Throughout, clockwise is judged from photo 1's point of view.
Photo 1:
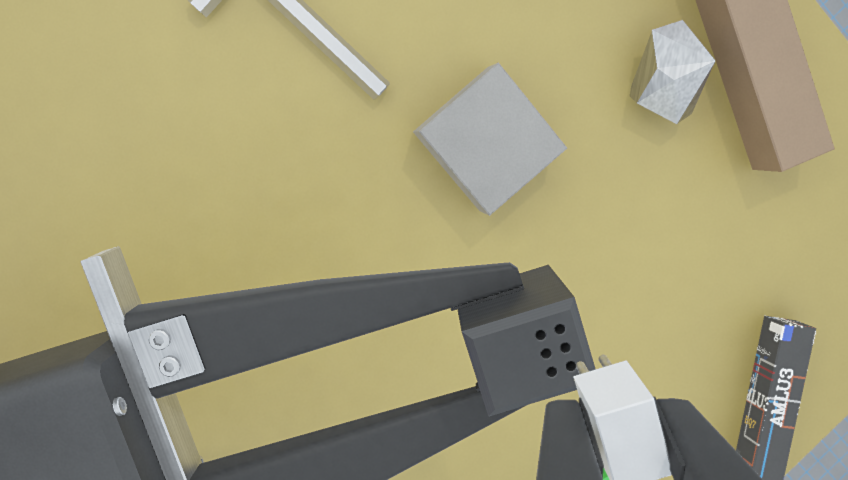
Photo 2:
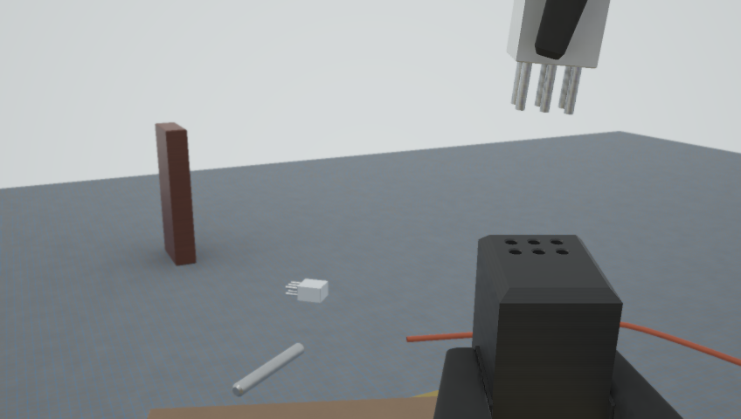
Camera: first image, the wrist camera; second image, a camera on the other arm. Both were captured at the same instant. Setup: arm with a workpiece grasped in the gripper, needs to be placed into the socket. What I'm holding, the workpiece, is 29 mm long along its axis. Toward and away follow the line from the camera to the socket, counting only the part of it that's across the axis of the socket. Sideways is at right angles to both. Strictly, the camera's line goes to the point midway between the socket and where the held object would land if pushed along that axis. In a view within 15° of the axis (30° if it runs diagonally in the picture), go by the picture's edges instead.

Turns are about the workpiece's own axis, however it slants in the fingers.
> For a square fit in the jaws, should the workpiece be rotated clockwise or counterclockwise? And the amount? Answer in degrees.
clockwise, 16°
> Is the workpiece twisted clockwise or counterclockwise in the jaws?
counterclockwise
